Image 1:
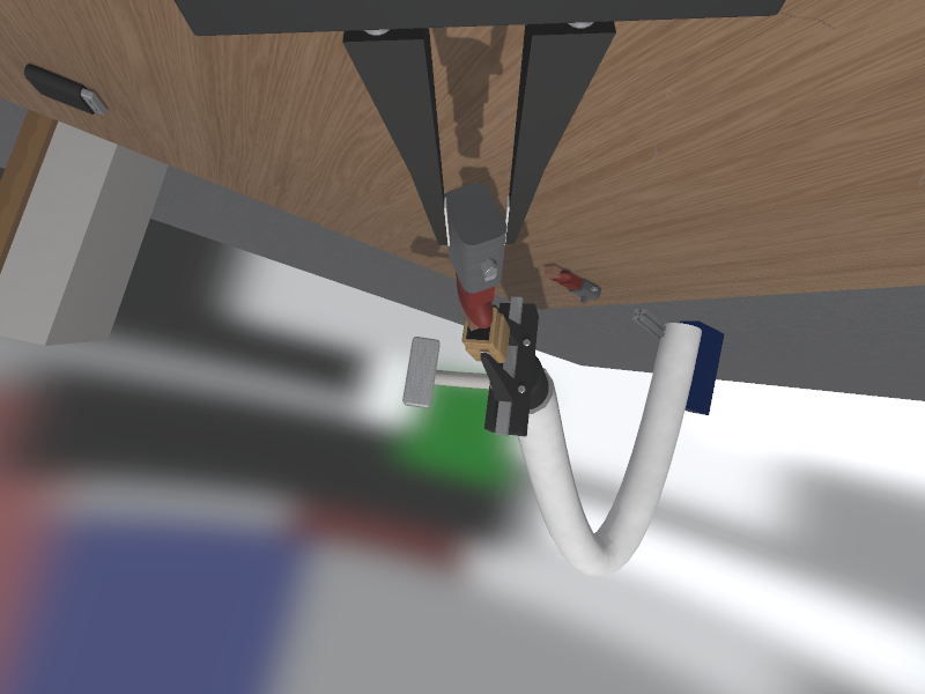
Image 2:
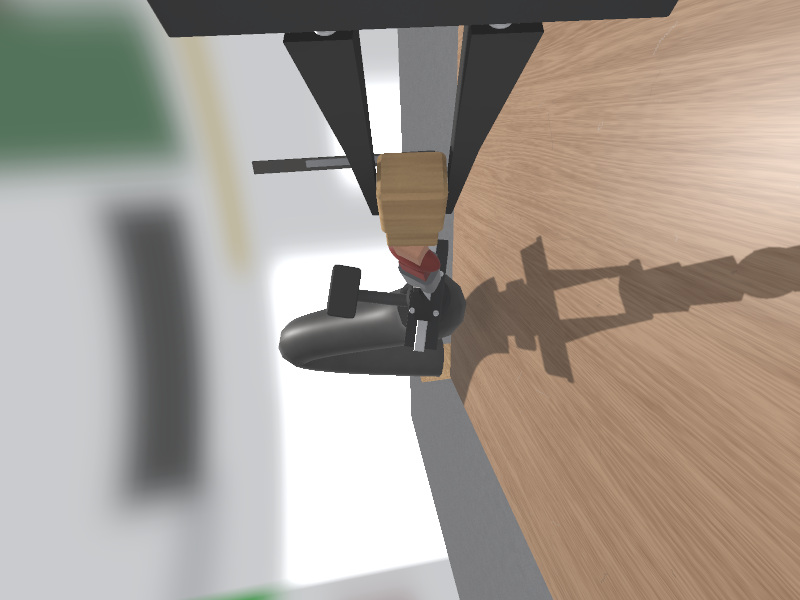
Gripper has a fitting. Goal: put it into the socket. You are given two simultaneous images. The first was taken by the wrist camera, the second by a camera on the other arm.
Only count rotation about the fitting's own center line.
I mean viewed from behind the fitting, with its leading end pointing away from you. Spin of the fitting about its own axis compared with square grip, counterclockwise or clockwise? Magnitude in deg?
Counterclockwise, 21 degrees
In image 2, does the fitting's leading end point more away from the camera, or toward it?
Toward
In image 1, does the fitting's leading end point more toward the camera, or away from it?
Away
